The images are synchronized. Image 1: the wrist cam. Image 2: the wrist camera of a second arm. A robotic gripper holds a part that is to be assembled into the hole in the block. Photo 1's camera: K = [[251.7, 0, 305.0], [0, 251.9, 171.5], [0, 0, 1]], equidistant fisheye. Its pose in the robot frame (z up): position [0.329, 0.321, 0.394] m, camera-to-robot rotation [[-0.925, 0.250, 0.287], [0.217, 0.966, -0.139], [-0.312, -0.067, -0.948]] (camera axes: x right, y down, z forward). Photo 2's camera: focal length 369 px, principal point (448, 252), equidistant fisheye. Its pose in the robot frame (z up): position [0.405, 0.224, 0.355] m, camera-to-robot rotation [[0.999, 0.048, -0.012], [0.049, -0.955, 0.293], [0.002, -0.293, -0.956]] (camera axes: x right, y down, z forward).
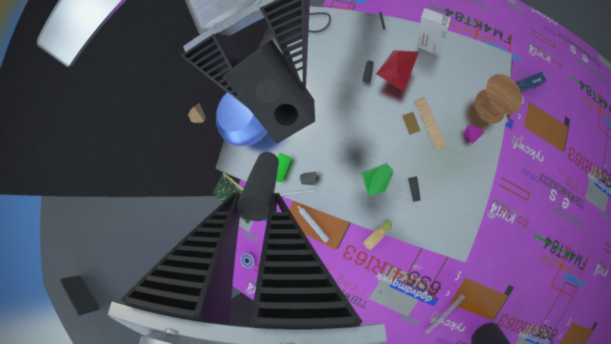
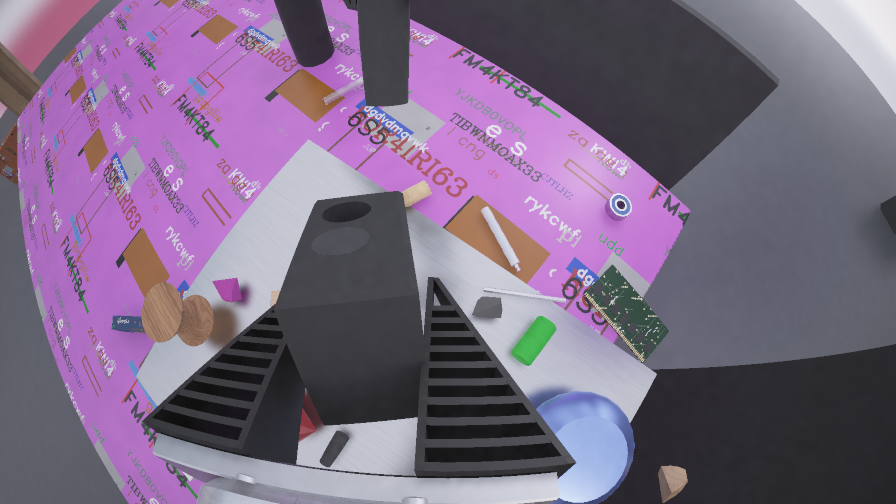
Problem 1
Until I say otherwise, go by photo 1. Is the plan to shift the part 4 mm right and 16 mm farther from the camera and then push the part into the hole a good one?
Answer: No. That move goes the wrong way. Shift the part 4 mm right and 16 mm closer to the camera. Then guide it straight in.
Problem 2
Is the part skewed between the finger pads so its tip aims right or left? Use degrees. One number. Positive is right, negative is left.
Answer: +3.3
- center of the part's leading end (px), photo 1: (268, 161)
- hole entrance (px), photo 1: (286, 114)
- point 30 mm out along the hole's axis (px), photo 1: (281, 138)
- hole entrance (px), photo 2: (346, 211)
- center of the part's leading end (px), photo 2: (387, 103)
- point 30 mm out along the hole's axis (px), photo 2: (331, 108)
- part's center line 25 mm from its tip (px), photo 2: (383, 17)
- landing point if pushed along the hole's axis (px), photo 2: (395, 195)
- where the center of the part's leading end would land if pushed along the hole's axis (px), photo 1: (274, 136)
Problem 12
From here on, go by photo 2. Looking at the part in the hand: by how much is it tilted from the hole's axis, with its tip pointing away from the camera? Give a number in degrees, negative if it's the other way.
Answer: +1.3
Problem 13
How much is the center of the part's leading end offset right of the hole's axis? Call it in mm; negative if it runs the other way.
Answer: +15
